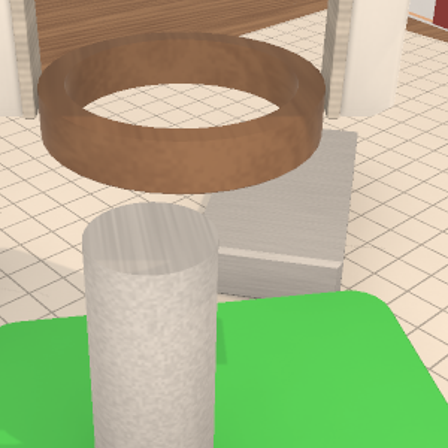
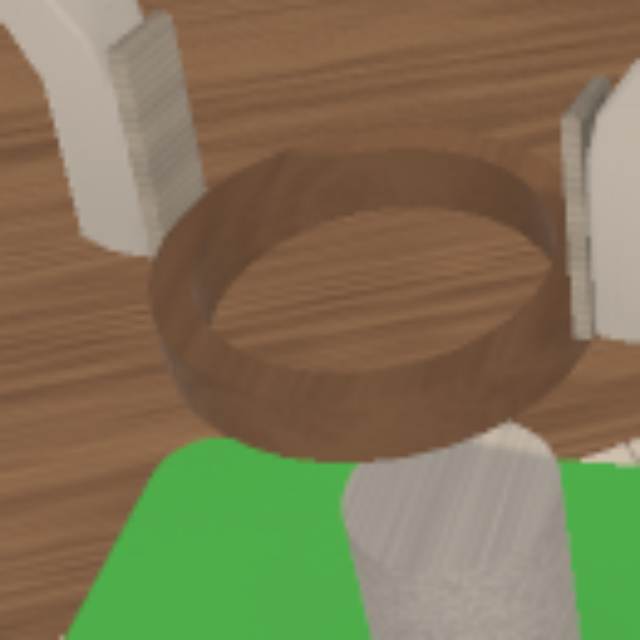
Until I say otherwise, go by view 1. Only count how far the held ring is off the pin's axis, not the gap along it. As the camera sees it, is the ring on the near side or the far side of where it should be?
the near side
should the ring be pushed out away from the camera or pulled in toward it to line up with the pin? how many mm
pushed out away from the camera, 3 mm
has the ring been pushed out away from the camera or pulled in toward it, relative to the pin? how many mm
pulled in toward the camera, 3 mm
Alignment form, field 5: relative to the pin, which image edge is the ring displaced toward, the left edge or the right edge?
Right edge
